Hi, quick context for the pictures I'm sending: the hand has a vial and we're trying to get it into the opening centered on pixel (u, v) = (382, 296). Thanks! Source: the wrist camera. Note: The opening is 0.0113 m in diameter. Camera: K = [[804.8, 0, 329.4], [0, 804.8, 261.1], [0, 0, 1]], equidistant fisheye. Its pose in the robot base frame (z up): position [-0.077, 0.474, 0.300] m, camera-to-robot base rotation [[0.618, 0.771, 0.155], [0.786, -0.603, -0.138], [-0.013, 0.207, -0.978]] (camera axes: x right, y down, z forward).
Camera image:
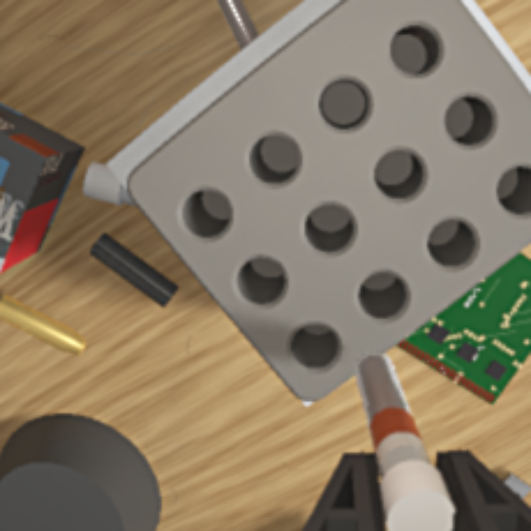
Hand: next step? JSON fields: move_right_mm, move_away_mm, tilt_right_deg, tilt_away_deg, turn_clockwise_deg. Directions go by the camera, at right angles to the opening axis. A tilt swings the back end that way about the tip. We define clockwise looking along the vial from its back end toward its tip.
{"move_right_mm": 4.6, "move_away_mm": -14.2, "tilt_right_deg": -4, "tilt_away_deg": -2, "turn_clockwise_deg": 0}
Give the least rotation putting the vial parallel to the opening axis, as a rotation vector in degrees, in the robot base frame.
[2, -4, 0]
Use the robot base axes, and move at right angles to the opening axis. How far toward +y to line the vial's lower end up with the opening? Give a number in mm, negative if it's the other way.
11
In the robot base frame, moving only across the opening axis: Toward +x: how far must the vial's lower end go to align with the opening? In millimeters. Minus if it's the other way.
-10
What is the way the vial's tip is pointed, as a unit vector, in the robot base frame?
[-0.07, -0.04, -1.00]
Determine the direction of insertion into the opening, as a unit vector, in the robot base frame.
[0.00, 0.00, -1.00]
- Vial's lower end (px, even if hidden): (373, 367)
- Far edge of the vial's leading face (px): (375, 383)
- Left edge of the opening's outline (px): (358, 300)
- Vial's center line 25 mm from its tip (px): (387, 412)
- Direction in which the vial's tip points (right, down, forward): [-0.06, -0.23, 0.97]
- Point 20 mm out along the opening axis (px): (387, 320)
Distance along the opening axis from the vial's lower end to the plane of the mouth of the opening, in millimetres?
Unclear when looking along the axis: probably 3 to 23 mm. A look from the side would help.
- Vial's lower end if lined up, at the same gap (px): (384, 305)
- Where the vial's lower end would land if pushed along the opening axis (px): (371, 356)
